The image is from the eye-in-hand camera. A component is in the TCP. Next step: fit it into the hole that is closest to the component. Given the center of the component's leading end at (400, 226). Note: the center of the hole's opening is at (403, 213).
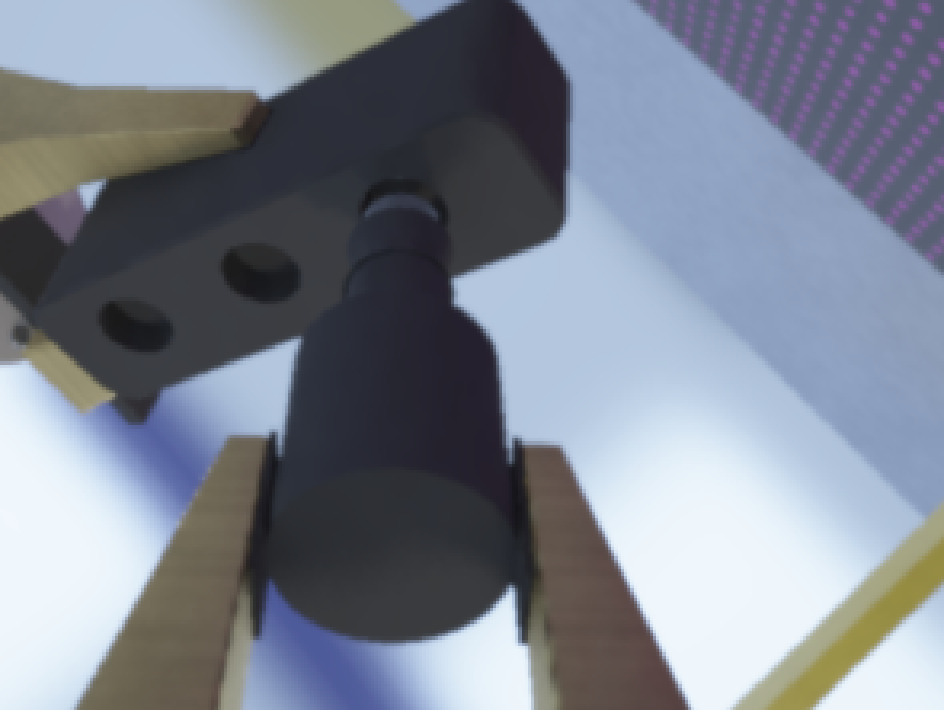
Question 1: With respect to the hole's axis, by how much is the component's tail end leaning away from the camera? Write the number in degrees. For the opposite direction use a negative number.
-10
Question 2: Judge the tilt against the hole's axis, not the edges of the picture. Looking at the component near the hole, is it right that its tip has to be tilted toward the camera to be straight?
Yes
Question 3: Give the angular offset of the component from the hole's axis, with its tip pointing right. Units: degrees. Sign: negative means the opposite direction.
-5
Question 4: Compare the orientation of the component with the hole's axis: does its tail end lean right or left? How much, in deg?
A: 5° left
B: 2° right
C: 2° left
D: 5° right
D
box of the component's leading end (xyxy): [363, 194, 438, 257]
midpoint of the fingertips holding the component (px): (394, 467)
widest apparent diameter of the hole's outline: 88 px
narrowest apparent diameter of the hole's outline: 66 px
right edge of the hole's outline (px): (446, 222)
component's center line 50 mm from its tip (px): (394, 456)
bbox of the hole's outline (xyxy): [360, 179, 447, 246]
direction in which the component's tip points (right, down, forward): [0.01, -0.52, 0.86]
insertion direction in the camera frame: [0.13, -0.64, 0.76]
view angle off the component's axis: 32°
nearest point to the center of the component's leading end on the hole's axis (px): (400, 229)
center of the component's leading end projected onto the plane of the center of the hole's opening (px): (404, 210)
